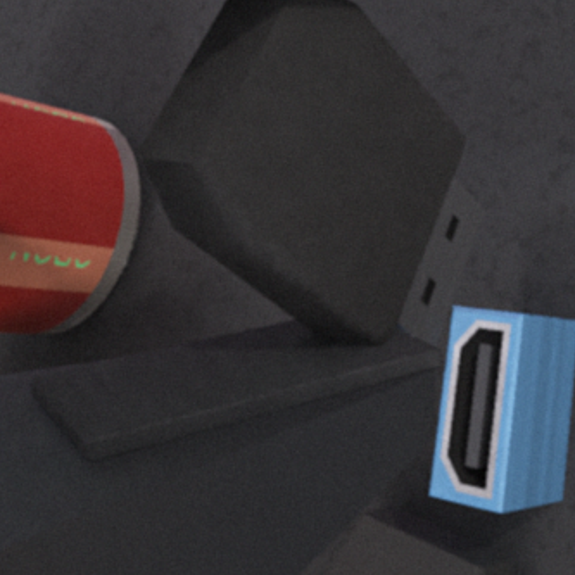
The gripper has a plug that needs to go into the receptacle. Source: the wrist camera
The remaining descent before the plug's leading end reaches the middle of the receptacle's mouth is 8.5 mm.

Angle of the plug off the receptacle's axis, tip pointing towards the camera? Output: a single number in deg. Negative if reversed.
-3

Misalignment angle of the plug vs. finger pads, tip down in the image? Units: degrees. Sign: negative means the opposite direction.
38

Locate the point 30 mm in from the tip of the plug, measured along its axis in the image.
[258, 100]

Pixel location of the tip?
[441, 276]

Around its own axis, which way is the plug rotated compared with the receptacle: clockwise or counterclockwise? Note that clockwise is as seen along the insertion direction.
Clockwise

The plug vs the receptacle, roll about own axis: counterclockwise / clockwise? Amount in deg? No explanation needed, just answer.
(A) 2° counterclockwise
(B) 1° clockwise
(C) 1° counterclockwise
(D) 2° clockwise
D

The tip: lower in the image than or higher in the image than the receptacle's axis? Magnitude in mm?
Higher, 11.4 mm

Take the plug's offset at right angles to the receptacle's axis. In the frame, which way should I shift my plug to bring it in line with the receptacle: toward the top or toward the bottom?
bottom

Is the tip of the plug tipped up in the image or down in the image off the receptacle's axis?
Down

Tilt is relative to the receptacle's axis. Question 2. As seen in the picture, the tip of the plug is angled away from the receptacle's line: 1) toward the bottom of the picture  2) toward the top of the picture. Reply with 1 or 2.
1

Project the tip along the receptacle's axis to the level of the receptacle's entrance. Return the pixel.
[487, 283]

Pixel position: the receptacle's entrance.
[474, 404]
